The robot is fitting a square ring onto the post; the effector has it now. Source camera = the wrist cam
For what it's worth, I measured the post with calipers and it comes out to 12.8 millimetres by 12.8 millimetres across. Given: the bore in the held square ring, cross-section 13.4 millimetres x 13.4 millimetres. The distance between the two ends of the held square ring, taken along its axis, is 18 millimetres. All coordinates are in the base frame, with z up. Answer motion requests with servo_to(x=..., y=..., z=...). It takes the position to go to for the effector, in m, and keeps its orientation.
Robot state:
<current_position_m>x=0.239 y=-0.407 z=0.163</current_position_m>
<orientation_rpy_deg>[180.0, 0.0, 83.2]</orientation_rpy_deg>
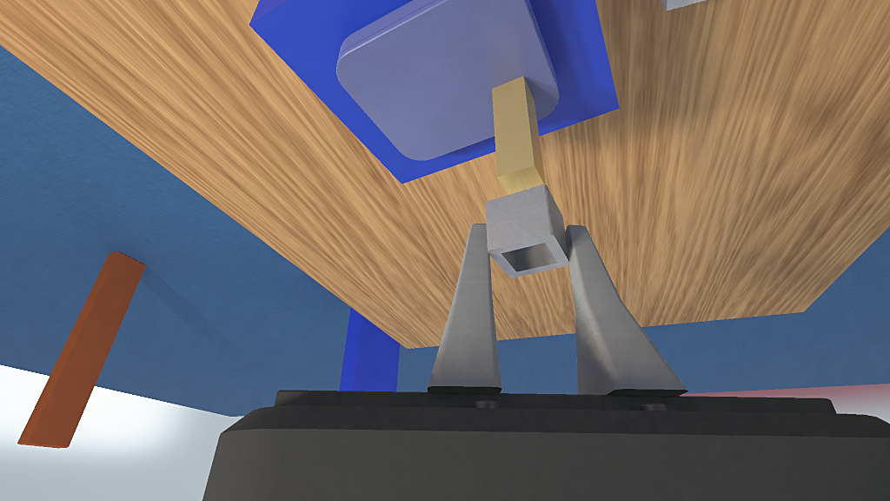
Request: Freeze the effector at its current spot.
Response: servo_to(x=0.239, y=-0.407, z=0.163)
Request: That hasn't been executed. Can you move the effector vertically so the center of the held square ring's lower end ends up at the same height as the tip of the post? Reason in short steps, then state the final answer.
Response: Now at x=0.239 y=-0.407 z=0.163
Move by x=0.000 y=0.000 z=-0.011
x: 0.239 + 0.000 = 0.239
y: -0.407 + 0.000 = -0.407
z: 0.163 - 0.011 = 0.152
Final answer: servo_to(x=0.239, y=-0.407, z=0.152)
